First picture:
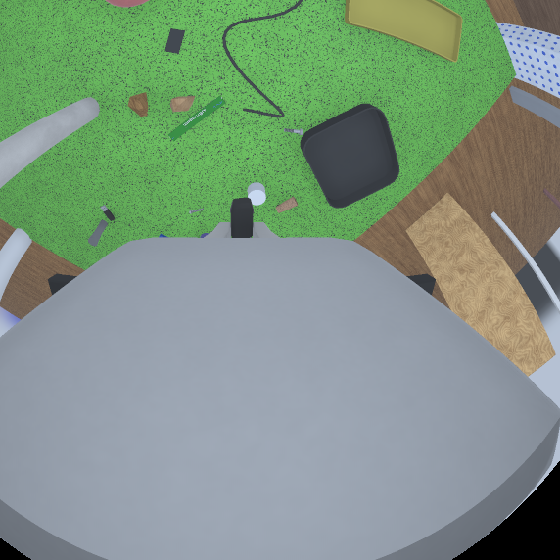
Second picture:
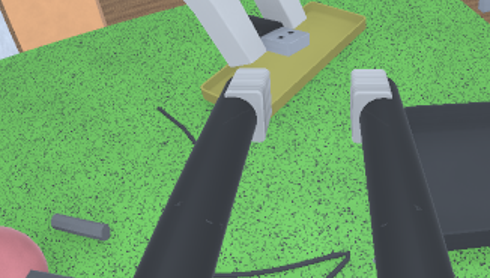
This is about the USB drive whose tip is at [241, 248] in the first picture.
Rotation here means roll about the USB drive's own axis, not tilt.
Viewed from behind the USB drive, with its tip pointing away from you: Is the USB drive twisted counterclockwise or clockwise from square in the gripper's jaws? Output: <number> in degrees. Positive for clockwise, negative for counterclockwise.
-11

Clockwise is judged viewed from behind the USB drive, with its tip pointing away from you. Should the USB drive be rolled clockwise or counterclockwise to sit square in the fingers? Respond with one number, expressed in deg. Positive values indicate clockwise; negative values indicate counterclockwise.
11

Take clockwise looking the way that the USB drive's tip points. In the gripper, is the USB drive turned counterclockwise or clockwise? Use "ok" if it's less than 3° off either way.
Counterclockwise

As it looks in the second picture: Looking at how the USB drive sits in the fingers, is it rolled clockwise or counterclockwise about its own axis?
Clockwise

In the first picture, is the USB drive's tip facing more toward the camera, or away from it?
Away
